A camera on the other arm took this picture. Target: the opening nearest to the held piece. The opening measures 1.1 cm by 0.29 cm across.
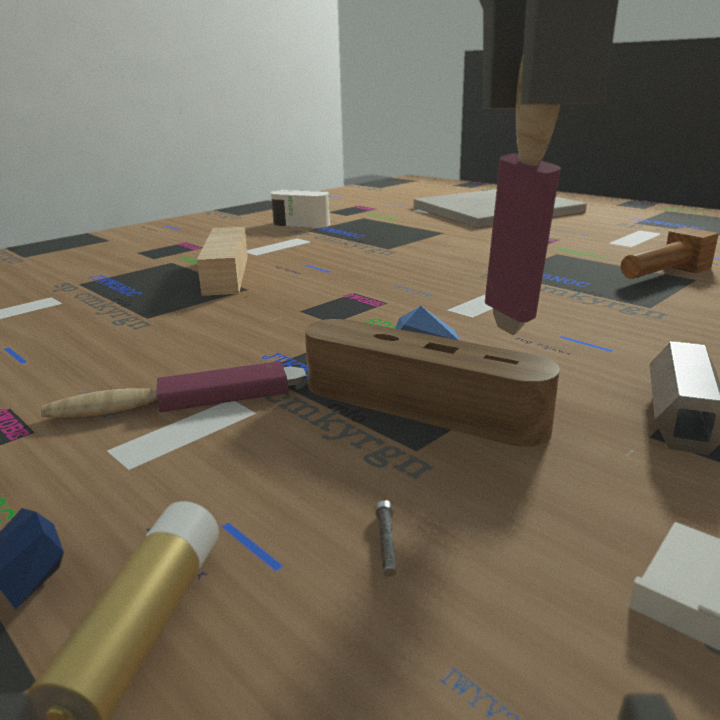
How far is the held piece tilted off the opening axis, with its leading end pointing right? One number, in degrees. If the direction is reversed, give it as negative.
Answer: -3
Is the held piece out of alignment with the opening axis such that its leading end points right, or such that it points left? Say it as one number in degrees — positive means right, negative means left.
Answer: -3
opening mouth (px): (500, 359)
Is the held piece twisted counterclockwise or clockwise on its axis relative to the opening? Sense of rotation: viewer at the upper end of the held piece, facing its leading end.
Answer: clockwise
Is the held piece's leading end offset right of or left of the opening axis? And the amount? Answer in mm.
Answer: right, 1.1 mm
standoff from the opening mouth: 8.4 mm
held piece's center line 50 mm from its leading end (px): (528, 173)
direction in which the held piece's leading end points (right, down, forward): [0.02, 0.81, 0.59]
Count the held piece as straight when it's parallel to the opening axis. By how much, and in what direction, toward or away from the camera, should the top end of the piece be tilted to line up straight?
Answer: 11° away from the camera
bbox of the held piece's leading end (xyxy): [497, 325, 516, 335]
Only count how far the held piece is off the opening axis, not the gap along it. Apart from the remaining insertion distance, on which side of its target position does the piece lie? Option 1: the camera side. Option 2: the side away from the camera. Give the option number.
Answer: 2
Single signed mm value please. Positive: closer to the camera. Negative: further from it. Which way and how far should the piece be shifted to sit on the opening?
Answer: 3.9
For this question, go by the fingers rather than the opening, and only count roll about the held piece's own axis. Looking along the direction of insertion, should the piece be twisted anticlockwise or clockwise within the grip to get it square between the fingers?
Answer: clockwise
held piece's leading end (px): (506, 330)
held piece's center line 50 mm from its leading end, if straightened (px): (519, 164)
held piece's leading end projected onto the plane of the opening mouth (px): (504, 354)
